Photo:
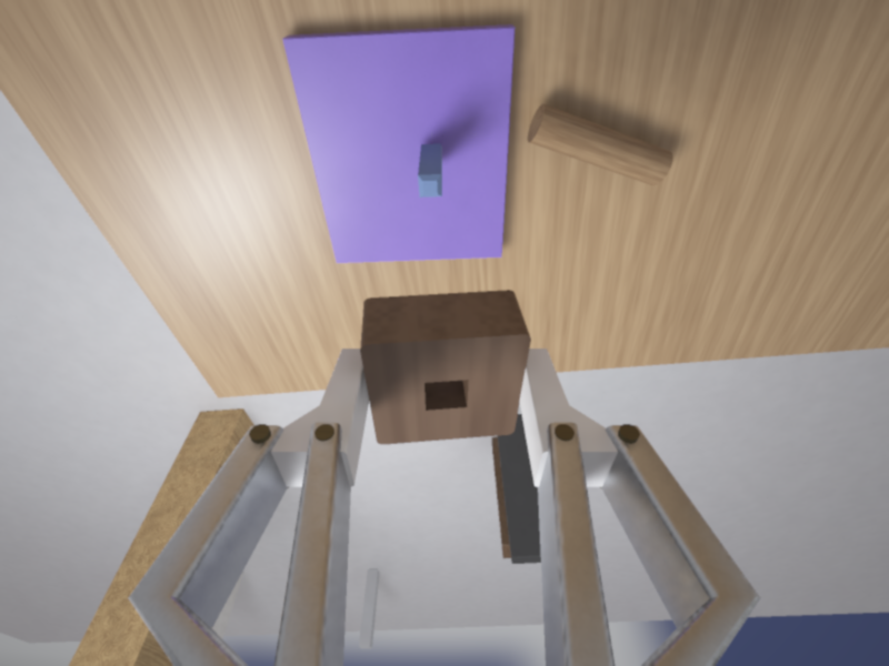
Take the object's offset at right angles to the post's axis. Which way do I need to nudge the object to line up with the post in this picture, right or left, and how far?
Left, 5.3 mm
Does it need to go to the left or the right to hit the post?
left
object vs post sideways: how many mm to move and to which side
5.3 mm, left
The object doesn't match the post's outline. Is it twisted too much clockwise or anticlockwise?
clockwise
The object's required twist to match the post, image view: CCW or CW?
CCW
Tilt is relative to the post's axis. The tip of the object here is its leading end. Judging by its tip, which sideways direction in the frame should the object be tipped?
Right
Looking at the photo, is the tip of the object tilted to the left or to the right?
To the left.
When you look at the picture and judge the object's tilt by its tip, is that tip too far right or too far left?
The tip is too far left.
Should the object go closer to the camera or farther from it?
Closer
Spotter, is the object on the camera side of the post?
No
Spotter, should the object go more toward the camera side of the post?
Yes
